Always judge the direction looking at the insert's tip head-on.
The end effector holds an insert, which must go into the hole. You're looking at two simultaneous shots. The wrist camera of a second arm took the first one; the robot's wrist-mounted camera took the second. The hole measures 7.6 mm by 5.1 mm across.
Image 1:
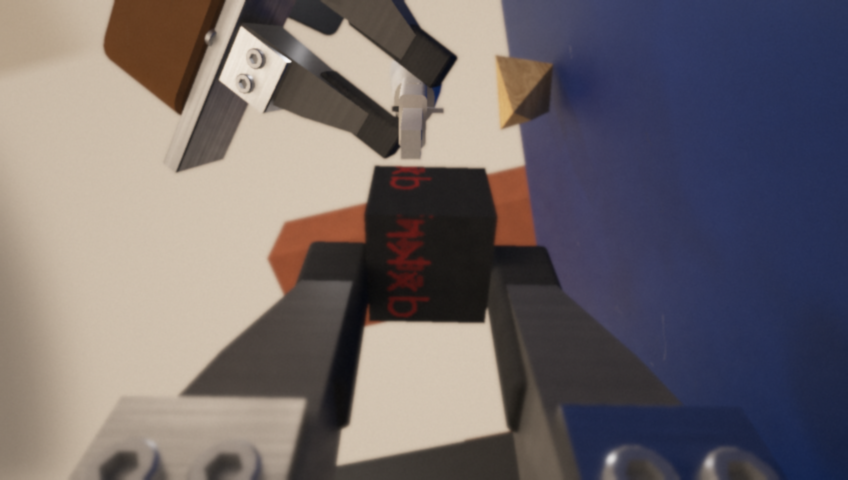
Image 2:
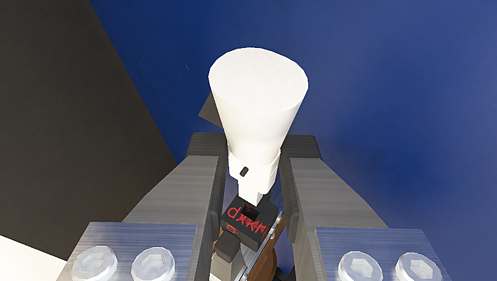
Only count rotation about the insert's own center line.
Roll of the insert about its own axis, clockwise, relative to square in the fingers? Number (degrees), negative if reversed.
-31

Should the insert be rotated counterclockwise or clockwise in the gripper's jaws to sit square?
clockwise
